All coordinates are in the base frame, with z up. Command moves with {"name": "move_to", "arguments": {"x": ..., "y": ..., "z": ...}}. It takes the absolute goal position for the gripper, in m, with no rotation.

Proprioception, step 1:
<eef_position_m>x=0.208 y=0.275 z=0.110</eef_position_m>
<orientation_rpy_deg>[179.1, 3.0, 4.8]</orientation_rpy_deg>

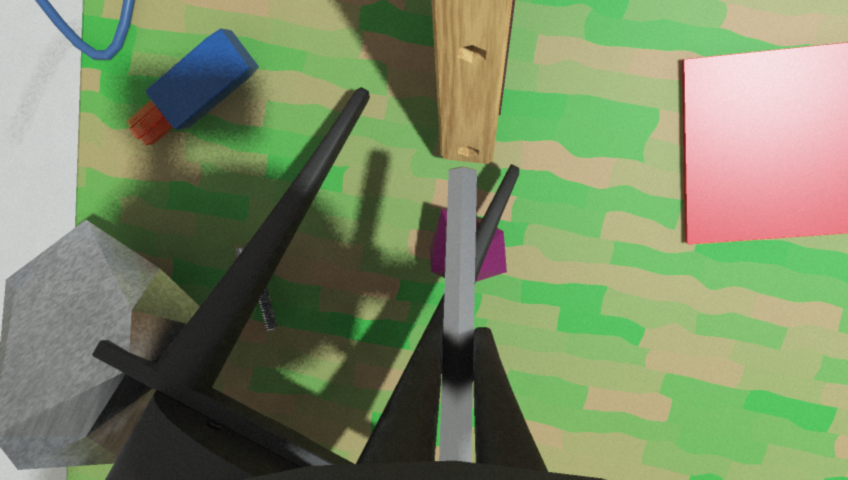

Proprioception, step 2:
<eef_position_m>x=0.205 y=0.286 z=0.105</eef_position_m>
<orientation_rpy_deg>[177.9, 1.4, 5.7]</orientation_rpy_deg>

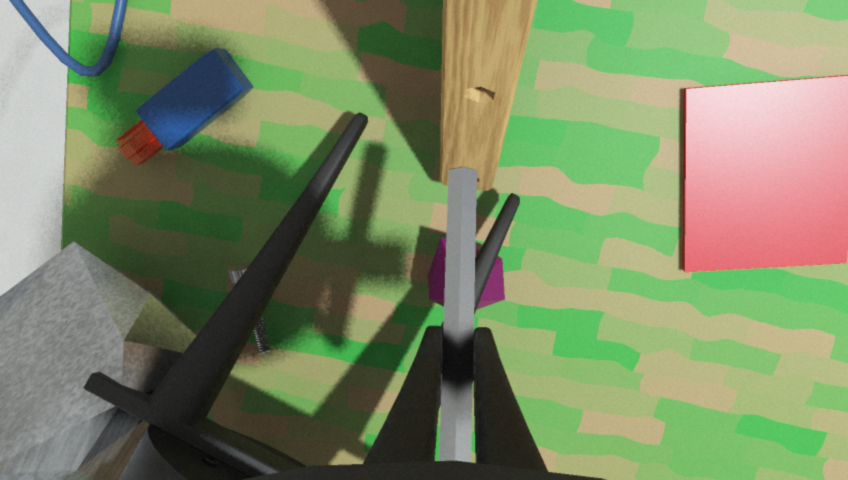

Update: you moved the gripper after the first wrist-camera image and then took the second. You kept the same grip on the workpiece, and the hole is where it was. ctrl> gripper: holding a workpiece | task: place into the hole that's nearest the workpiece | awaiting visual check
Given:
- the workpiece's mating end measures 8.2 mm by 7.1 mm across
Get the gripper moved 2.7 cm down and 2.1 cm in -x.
{"name": "move_to", "arguments": {"x": 0.184, "y": 0.286, "z": 0.078}}
